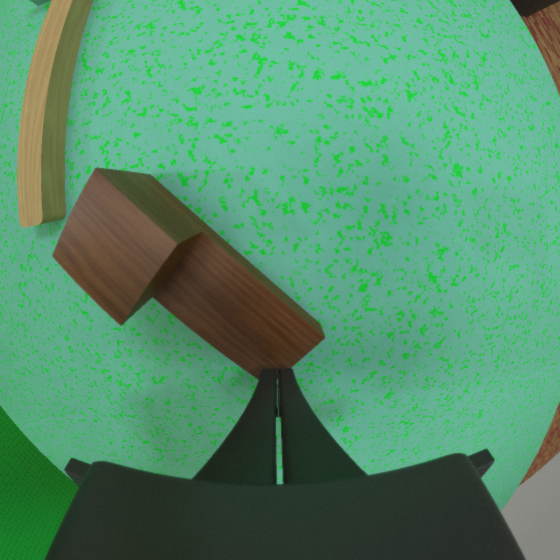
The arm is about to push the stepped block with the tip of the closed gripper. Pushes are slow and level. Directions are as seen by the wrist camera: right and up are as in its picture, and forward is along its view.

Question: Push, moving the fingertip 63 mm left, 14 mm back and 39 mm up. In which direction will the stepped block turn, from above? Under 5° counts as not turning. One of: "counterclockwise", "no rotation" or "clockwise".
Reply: clockwise
